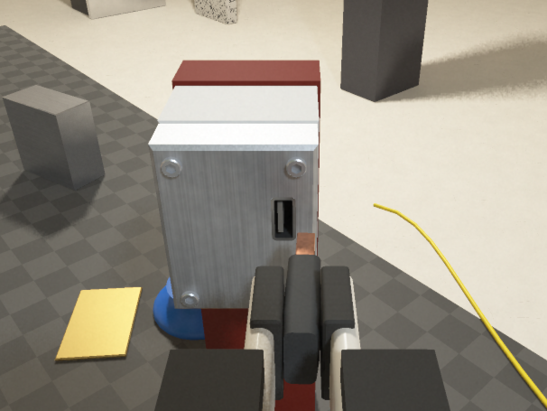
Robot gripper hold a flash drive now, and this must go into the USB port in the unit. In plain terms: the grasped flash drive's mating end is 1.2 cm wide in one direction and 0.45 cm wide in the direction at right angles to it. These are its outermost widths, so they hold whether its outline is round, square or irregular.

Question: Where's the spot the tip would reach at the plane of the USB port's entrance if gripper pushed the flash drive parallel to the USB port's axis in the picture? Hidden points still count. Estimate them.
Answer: (305, 226)

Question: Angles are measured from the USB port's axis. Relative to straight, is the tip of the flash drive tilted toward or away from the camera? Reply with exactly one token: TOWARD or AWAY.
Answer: AWAY

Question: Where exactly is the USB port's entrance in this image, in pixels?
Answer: (283, 219)

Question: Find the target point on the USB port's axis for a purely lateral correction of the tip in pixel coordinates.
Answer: (282, 245)

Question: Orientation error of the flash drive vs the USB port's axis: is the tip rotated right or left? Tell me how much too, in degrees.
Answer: Right, 2 degrees

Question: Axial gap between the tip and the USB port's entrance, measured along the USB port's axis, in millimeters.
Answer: 11.6 mm

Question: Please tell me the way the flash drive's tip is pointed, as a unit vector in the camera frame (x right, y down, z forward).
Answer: [0.03, -0.44, 0.89]

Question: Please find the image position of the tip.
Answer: (306, 252)

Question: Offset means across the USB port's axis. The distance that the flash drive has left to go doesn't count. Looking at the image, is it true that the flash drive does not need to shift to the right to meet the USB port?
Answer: Yes

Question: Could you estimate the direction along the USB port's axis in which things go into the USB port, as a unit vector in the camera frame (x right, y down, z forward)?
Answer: [0.00, -0.53, 0.85]

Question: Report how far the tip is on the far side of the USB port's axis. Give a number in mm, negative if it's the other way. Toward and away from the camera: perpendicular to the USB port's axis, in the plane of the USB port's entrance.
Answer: 2.1

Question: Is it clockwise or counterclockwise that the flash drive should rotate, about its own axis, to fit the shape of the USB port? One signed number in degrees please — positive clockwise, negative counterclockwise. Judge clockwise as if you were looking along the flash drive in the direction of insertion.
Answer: 0

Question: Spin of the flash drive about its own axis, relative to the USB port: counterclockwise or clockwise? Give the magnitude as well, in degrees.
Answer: 0 degrees
